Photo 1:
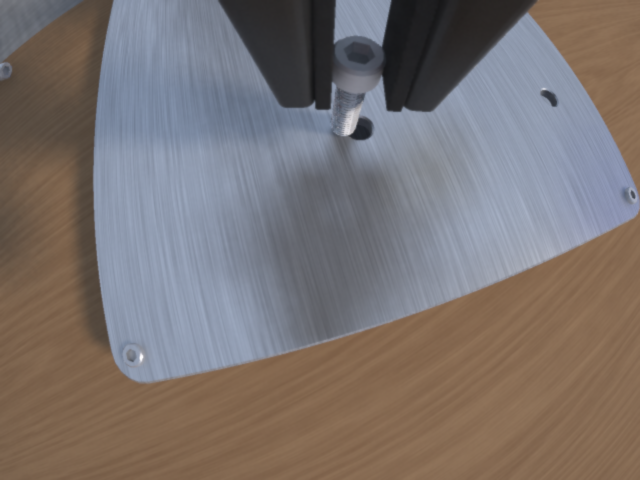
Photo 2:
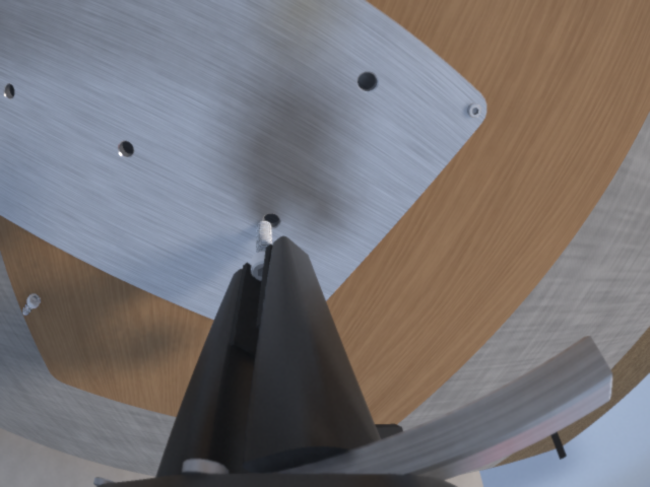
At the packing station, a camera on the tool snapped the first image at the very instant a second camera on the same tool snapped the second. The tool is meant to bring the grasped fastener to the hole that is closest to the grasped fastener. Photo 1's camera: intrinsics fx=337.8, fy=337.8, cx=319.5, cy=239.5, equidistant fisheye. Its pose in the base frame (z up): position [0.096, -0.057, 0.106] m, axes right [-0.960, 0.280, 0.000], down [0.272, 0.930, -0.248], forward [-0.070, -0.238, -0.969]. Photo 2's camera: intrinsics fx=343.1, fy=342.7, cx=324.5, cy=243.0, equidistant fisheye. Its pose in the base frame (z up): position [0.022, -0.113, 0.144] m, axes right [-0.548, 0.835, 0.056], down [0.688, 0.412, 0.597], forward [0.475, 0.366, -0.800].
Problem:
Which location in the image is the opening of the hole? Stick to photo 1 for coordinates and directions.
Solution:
[358, 127]
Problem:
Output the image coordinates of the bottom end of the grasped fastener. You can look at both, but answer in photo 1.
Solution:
[342, 125]
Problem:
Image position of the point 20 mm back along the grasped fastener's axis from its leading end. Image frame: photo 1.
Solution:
[357, 59]
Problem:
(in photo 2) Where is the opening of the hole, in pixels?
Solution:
[271, 221]
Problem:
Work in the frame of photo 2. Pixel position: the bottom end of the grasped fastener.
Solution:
[264, 226]
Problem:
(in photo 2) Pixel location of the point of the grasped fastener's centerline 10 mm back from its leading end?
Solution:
[264, 246]
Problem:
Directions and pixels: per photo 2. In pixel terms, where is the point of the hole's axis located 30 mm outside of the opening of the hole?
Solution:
[263, 285]
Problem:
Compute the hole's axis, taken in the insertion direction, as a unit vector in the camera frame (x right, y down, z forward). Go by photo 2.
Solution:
[-0.06, -0.60, 0.80]
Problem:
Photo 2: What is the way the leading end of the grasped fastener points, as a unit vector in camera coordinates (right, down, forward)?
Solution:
[-0.15, -0.62, 0.77]
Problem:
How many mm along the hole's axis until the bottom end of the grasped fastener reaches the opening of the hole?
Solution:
0 mm
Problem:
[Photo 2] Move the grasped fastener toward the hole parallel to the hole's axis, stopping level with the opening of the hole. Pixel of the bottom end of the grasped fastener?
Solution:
[264, 226]
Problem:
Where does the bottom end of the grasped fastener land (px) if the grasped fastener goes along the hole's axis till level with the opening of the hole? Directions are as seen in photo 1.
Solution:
[342, 126]
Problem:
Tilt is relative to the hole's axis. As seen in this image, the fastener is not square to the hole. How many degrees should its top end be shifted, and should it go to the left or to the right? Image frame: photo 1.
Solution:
3.4 degrees, to the left
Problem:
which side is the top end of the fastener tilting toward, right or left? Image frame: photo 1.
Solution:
right
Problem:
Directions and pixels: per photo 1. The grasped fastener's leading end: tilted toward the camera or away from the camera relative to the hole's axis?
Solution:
Away
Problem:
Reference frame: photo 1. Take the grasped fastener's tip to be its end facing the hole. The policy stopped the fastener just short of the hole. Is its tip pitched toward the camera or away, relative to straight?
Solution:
Its tip is pitched away from the camera.
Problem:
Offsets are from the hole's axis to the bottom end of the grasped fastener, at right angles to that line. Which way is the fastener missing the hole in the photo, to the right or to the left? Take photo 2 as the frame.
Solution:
It's missing it to the left.
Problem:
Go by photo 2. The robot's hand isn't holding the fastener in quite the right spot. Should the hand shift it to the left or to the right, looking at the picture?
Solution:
It should shift it to the right.
